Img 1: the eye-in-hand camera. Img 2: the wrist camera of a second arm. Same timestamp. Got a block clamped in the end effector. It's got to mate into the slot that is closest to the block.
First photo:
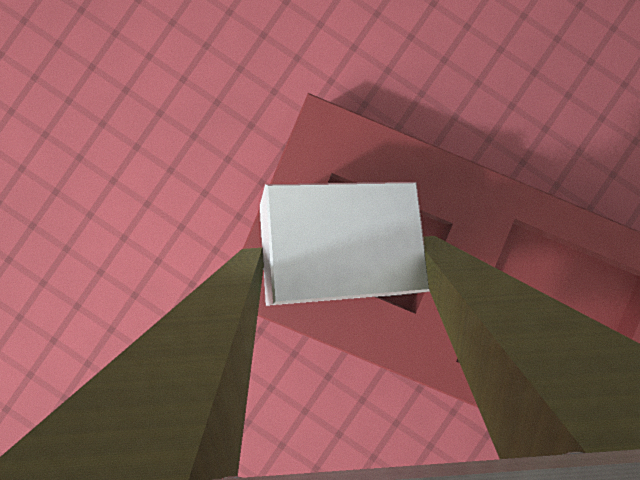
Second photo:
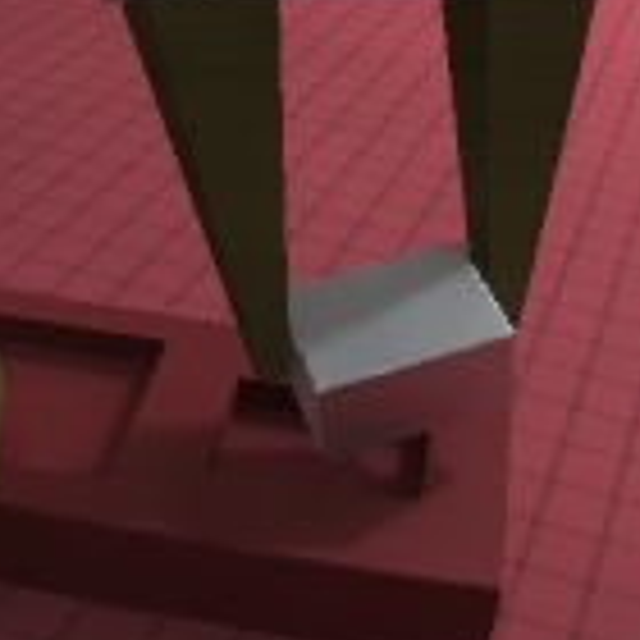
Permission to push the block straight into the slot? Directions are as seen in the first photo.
No. Swing the block's tail end 12° left and 9° down in the image, pivoting on its leading end. Twist it 26° clockwise, as seen from its tail end. Move the block 17.4 mm right and 2.8 mm up in the image. Then slide it straight in.
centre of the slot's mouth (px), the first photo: (373, 243)
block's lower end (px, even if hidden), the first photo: (329, 251)
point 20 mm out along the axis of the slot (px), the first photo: (382, 243)
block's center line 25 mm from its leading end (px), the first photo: (349, 239)
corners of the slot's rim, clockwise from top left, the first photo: (331, 172), (453, 223), (415, 314), (293, 263)
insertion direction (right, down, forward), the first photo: [-0.01, 0.01, 1.00]
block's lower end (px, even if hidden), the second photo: (394, 385)
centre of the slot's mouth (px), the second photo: (324, 436)
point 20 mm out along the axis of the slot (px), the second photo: (332, 369)
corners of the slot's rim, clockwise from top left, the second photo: (238, 376), (433, 407), (420, 502), (206, 467)
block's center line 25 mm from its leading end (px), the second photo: (391, 313)
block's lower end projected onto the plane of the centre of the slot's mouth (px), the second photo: (388, 423)
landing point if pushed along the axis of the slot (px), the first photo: (328, 250)
